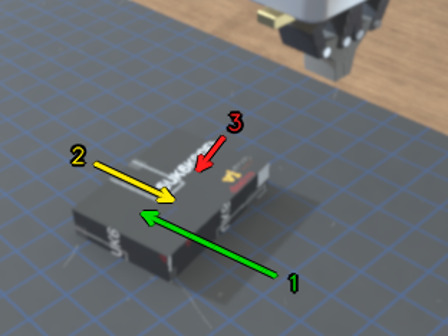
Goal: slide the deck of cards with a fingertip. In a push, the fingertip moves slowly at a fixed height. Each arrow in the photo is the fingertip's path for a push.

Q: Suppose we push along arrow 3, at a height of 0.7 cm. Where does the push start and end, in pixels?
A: From [223, 138] to [198, 169]

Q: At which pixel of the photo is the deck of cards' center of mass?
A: [173, 198]

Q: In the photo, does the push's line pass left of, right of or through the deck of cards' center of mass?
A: Through it

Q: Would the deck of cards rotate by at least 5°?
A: No
